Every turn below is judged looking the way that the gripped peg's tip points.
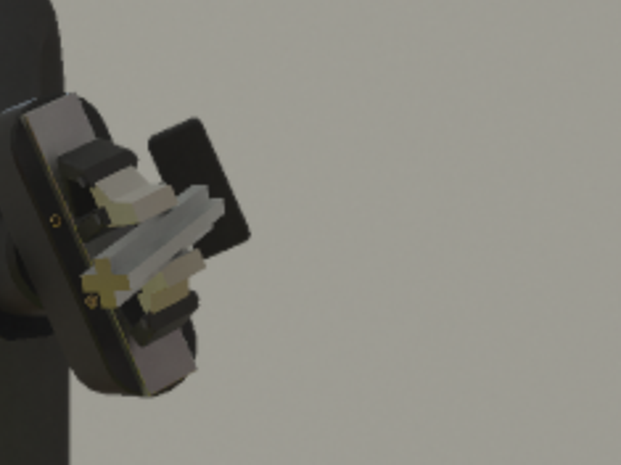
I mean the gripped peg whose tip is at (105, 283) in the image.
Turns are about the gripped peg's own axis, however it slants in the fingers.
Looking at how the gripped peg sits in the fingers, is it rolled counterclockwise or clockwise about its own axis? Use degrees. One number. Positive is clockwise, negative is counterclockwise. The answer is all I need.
-16.9
